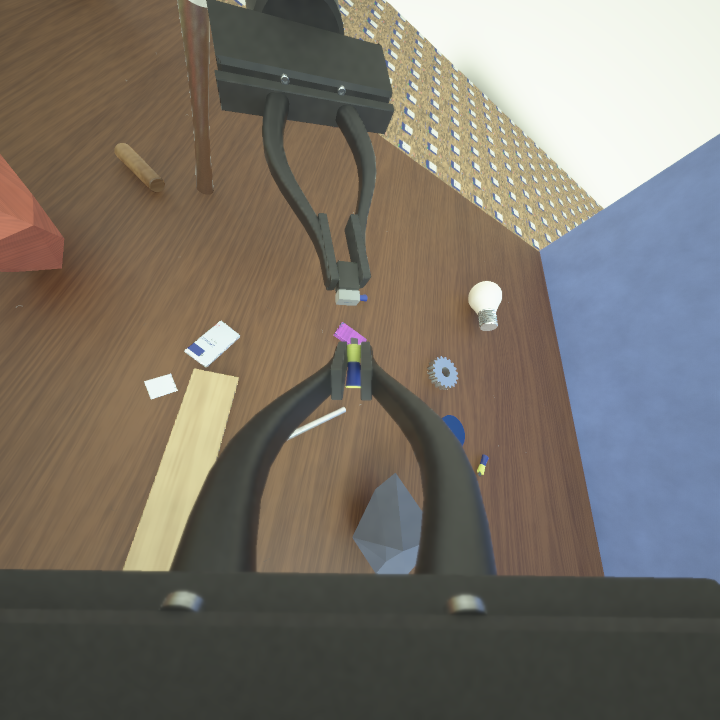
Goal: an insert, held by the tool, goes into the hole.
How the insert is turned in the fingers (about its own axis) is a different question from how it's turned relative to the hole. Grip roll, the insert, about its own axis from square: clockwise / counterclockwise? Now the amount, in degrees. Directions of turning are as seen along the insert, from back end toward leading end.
Unclear from this view: probably between 59° clockwise and 0°. A closer look or another angle would help.
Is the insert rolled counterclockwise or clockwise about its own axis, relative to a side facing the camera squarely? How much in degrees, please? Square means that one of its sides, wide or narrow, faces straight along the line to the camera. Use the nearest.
Unclear from this view: probably between 76° clockwise and 16° clockwise. A closer look or another angle would help.
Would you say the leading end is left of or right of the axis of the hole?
right
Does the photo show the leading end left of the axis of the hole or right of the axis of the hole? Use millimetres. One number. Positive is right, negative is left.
2.7
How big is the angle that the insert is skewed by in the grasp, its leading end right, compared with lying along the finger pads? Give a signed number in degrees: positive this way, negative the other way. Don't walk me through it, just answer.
0
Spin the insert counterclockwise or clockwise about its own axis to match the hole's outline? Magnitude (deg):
Hard to tell from this view: somewhere between 30° clockwise and 30° counterclockwise. I'd look again from closer, or from another side.
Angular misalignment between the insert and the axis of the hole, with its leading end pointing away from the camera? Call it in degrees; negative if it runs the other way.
6
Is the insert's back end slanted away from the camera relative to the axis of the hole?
no
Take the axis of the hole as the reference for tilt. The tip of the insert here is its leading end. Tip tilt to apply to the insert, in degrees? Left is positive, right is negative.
+4°
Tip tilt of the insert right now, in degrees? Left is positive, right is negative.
-4°
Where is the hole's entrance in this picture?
(347, 302)
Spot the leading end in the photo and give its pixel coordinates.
(354, 338)
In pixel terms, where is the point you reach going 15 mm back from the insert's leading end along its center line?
(353, 363)
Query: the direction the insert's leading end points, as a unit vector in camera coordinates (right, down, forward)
[0.01, -0.97, 0.25]
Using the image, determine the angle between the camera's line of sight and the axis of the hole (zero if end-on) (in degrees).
69
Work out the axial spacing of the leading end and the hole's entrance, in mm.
21.7
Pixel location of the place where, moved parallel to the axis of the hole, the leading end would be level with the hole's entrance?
(352, 301)
